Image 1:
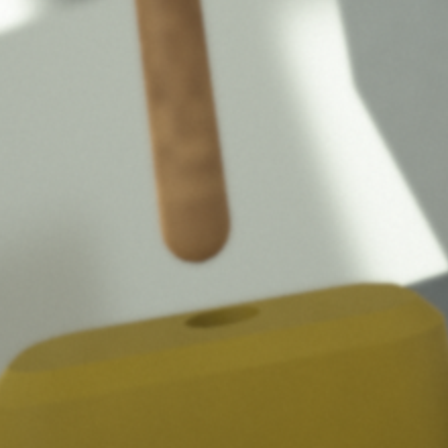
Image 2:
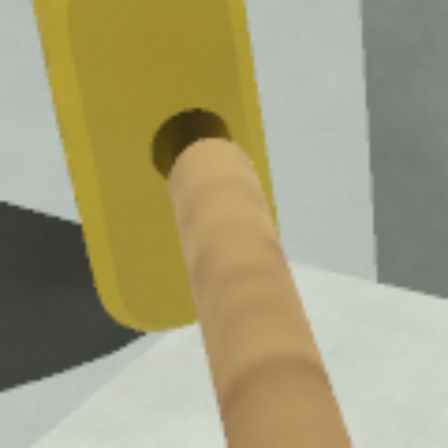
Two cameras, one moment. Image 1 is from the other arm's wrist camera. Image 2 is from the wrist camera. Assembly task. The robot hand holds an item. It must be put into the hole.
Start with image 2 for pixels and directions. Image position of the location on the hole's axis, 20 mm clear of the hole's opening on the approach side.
(248, 275)
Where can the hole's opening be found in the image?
(191, 146)
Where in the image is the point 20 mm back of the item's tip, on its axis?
(249, 308)
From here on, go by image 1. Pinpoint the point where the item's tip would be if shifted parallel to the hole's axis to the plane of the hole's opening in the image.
(207, 318)
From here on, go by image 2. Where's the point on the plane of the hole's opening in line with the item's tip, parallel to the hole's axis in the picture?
(193, 131)
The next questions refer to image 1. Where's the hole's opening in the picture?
(222, 316)
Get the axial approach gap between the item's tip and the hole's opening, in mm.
5.2
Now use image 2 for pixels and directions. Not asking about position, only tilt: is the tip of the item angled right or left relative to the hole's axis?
right
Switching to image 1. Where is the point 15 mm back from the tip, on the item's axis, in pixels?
(181, 112)
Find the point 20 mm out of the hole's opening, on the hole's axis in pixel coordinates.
(194, 113)
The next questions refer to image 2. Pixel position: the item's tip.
(206, 160)
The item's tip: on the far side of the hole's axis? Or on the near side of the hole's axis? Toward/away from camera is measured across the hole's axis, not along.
near side
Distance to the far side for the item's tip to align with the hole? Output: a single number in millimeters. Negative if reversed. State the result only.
1.3
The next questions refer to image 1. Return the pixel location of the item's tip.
(200, 261)
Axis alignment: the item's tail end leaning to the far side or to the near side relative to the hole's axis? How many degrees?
5° to the near side
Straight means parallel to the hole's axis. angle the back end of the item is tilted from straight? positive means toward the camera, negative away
+5°
